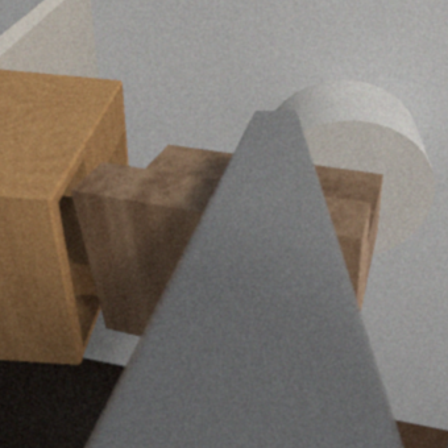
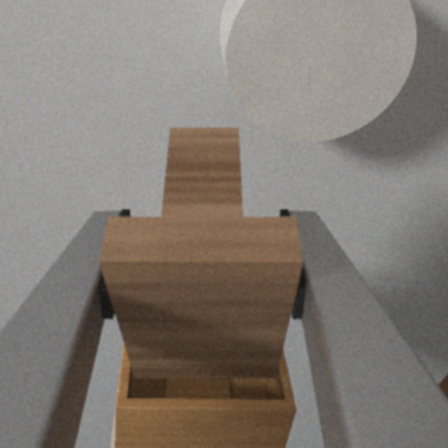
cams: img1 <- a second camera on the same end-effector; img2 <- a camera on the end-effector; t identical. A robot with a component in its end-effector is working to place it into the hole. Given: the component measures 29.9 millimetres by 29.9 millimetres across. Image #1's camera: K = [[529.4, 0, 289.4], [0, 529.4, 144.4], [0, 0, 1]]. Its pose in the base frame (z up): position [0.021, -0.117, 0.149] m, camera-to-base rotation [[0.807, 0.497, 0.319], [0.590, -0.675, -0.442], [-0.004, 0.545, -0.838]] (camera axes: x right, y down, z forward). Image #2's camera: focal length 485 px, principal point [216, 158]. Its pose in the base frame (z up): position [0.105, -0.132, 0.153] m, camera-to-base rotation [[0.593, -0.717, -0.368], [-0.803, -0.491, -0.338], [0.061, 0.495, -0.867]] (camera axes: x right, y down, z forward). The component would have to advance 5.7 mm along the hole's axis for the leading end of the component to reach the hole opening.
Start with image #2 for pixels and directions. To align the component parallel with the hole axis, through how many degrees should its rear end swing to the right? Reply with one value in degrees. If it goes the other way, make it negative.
4
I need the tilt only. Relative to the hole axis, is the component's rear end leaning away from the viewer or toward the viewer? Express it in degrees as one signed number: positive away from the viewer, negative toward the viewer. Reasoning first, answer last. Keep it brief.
If it were straight, the component would be seen about 43° from end-on
It's seen about 27° from end-on
Its rear end leans 43 - 27 = 16° toward the viewer, so its leading end points away from the viewer
=> -16
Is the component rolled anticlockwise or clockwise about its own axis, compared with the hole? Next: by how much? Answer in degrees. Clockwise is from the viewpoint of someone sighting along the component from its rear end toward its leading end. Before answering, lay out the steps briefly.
Across its leading end, its midline runs from [142, 312] to [270, 312]
Matched to the hole, that would run from [142, 315] to [270, 309]
So it's rolled about 3° clockwise
=> clockwise, 3°
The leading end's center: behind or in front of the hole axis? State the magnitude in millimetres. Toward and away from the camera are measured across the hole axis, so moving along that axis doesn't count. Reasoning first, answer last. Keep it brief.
Image #2: leading end at [206, 312], hole at [204, 334]
Image #1: leading end at [136, 212], hole at [103, 214]
Let g be the gap along the axis, d the offset away from image #2's camera, and s the offset to the right in image #2
s ≈ -0.2 mm
In image #2 it looks 4.8 mm out along the axis: 0.65 g + 0.76 d = 4.8
In image #1 it looks 5.8 mm out along the axis: 0.96 g + 0.22 d + 0.15 s = 5.8
Solving: g = 5.8 mm, d = 1.4 mm
=> behind, 1.4 mm
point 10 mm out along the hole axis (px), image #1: [157, 219]
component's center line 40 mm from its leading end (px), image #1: [346, 249]
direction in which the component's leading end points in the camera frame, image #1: [-0.96, -0.13, 0.23]
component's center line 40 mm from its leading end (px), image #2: [203, 201]
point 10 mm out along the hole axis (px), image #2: [208, 303]
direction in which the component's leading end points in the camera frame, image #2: [0.00, 0.71, 0.71]
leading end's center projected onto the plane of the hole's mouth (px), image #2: [204, 329]
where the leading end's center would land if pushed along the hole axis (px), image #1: [105, 209]
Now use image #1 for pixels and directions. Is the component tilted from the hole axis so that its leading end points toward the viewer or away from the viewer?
away
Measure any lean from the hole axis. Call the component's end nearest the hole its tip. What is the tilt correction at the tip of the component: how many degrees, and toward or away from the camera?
16° toward the camera
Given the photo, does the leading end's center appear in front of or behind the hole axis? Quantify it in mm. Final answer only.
behind, 1.1 mm
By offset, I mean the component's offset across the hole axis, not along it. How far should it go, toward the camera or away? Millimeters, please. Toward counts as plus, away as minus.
+1.1 mm
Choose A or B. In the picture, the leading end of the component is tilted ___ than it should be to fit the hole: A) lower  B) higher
B
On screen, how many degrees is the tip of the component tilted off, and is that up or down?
5°, up
